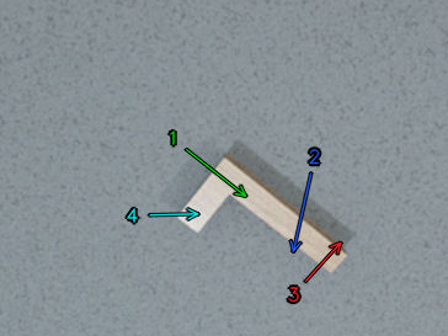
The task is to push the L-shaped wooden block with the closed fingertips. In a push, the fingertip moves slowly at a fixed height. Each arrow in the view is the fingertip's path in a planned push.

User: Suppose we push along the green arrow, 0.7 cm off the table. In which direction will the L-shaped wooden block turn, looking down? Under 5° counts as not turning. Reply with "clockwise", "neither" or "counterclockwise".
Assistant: neither
